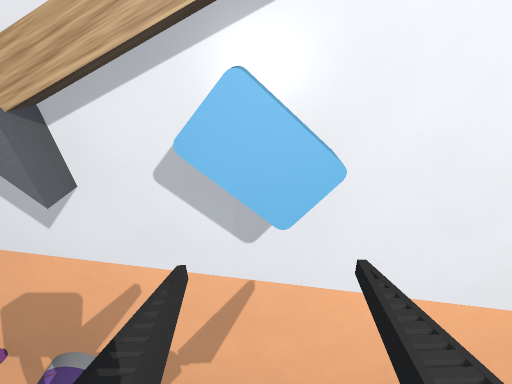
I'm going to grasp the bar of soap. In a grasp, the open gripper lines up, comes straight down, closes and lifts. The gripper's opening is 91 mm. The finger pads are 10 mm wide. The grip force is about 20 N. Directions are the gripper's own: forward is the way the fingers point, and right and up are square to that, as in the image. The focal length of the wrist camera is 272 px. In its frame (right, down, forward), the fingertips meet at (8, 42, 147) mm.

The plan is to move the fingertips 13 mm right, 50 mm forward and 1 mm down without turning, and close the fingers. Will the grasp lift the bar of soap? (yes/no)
no

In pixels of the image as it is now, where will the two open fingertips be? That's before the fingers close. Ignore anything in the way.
(221, 221) and (351, 216)
